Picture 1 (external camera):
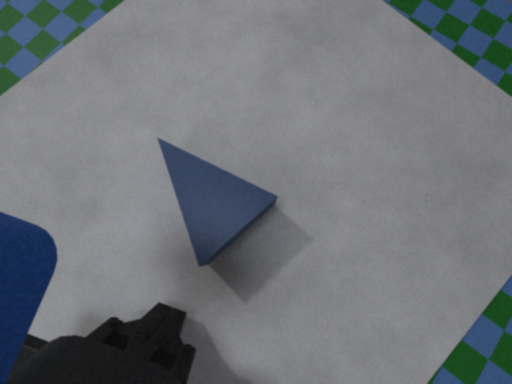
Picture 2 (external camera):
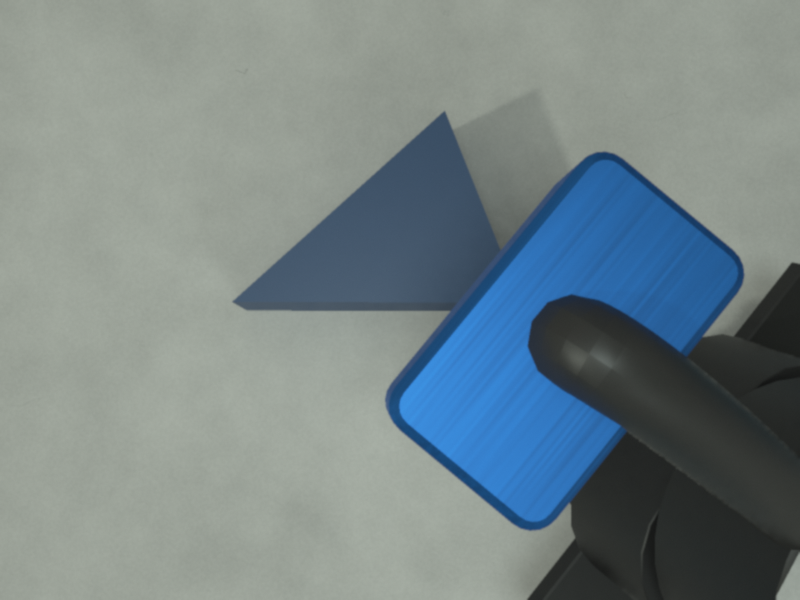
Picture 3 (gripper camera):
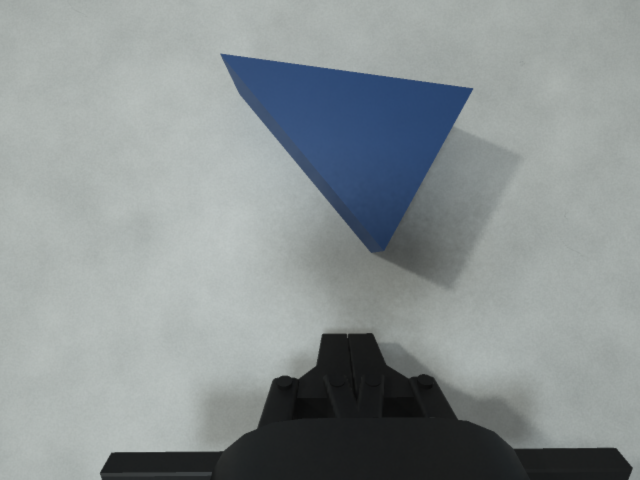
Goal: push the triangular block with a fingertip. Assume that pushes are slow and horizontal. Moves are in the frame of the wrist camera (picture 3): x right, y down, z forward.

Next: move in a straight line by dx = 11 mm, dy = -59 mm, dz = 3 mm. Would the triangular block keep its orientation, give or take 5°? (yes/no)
no
